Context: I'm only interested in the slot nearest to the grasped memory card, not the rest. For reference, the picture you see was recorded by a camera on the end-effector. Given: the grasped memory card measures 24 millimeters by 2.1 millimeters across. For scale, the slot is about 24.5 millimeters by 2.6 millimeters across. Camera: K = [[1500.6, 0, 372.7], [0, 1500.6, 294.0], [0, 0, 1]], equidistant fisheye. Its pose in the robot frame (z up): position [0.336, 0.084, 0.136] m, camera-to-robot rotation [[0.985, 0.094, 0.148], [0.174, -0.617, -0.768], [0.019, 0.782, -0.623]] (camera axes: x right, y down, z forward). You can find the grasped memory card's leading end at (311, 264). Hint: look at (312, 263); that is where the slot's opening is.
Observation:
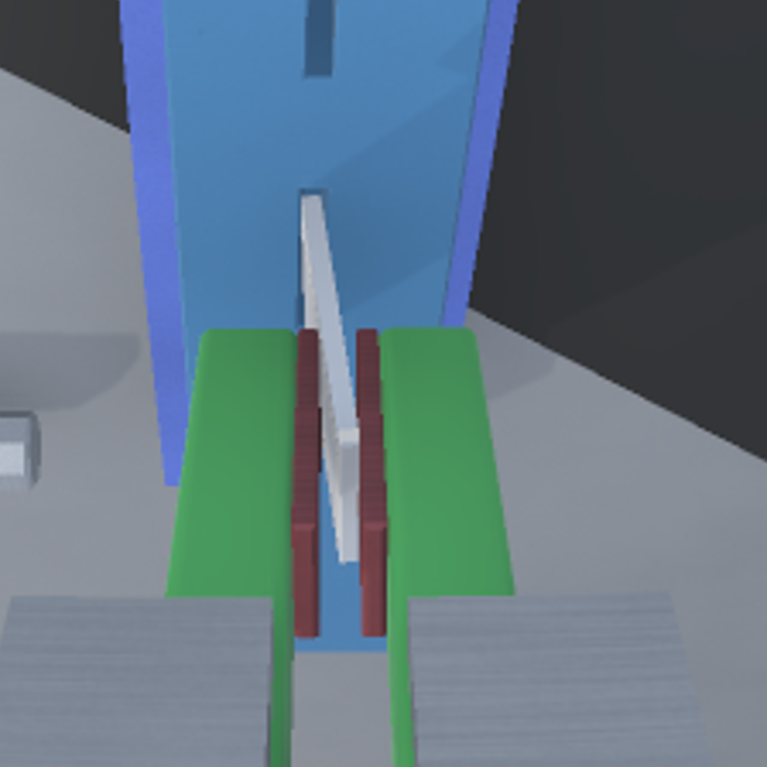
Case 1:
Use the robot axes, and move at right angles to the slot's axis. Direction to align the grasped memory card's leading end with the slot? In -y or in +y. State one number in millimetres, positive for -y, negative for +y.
0.2
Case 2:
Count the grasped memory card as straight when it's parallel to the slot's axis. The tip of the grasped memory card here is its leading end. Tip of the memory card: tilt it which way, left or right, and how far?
7° to the right
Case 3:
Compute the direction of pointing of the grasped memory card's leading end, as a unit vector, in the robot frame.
[-0.13, -0.01, -0.99]
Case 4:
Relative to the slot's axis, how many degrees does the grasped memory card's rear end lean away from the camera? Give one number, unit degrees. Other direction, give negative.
1
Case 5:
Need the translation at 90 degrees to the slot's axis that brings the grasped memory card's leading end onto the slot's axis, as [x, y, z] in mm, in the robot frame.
[0.0, -0.2, 0.0]
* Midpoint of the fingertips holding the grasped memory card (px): (338, 381)
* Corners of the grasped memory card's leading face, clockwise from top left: (300, 195), (319, 193), (322, 326), (304, 328)
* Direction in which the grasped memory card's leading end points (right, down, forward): [-0.14, -0.78, 0.61]
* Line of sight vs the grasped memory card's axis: 51°
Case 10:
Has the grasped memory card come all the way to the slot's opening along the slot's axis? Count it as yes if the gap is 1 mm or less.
Yes
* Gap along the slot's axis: 0.4 mm
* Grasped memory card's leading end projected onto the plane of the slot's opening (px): (312, 262)
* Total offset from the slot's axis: 0.2 mm
